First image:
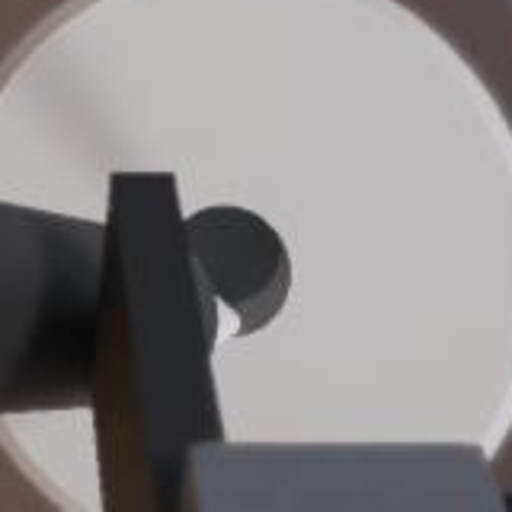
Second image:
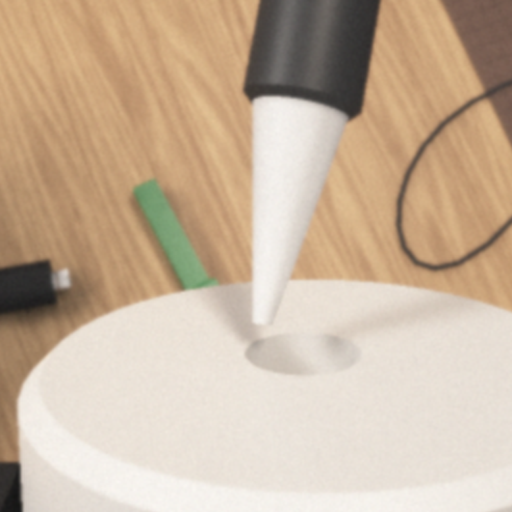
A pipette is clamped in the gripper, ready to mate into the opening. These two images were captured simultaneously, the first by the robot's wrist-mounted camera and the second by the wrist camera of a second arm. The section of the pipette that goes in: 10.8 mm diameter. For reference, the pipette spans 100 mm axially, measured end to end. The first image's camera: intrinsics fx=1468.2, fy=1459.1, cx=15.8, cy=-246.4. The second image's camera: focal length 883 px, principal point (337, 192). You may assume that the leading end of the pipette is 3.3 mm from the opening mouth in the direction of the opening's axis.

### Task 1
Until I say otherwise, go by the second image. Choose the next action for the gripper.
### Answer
Tilt the pipette's rear end 10 deg left and 17 deg towards the camera, pivoting on its tip. Move the pipette 5 mm right. Then slide it straight in.
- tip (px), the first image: (229, 322)
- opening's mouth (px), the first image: (227, 270)
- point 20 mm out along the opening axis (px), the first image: (228, 299)
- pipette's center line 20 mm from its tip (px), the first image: (161, 317)
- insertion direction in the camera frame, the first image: [0.13, 0.21, 0.97]
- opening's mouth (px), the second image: (303, 352)
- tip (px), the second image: (262, 323)
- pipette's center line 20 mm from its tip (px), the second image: (294, 145)
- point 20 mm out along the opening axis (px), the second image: (305, 172)
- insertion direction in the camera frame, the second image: [-0.02, 0.98, 0.19]
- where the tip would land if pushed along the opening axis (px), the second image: (262, 352)
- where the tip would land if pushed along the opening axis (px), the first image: (229, 317)
